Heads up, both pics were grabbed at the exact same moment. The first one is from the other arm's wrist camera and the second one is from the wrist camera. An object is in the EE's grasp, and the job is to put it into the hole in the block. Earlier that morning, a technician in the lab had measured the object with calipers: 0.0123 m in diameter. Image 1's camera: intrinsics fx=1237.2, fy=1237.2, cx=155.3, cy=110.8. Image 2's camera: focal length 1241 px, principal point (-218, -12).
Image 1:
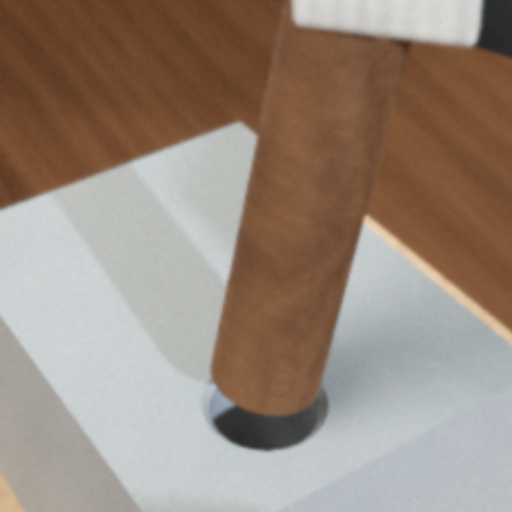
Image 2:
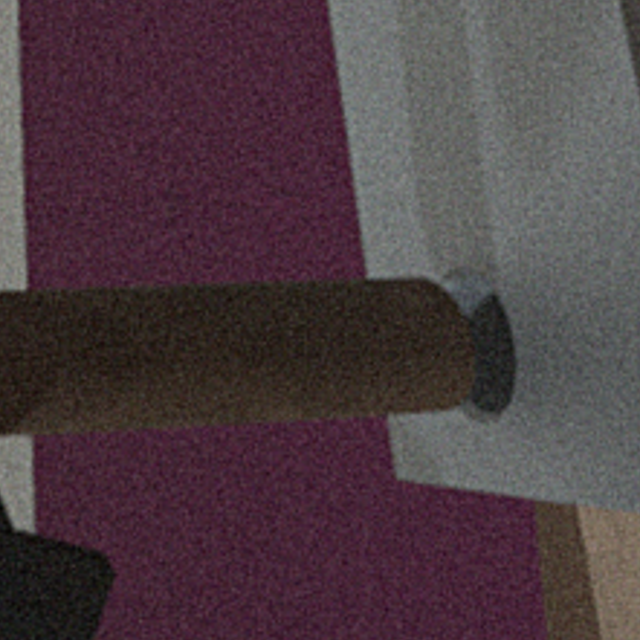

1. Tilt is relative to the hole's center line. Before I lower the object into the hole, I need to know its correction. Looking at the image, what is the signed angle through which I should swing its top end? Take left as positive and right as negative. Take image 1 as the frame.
10°
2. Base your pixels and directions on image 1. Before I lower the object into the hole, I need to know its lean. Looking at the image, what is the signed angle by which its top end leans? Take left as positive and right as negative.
-10°
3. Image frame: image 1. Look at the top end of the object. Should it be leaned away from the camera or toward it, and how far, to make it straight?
Toward the camera, 4 degrees
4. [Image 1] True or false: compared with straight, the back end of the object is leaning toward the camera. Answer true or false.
false
